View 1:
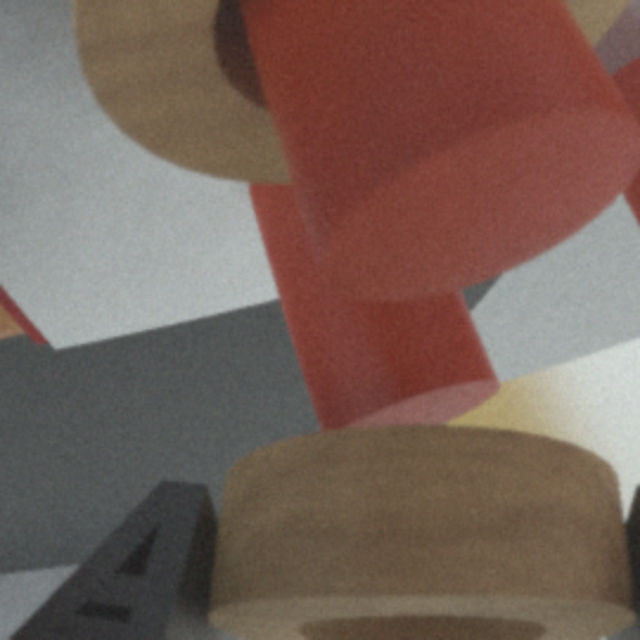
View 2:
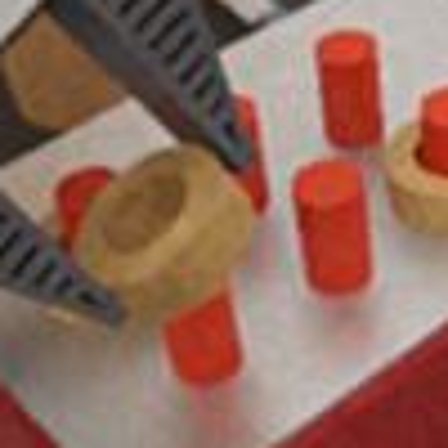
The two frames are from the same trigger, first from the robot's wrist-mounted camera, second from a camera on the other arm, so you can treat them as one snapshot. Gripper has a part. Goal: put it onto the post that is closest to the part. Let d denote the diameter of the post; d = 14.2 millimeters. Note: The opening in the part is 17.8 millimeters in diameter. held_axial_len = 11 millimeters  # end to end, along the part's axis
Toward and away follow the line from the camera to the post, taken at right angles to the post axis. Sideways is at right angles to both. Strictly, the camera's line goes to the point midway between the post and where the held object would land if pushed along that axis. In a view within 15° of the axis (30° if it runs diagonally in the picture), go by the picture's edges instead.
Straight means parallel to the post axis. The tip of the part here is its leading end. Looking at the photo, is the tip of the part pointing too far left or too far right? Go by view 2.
It's pointing too far right.

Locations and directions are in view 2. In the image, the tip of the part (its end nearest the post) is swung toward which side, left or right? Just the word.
right

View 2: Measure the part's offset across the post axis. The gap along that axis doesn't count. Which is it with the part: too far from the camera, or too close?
Too close to the camera, 3 mm.

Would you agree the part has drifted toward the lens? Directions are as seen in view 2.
Yes
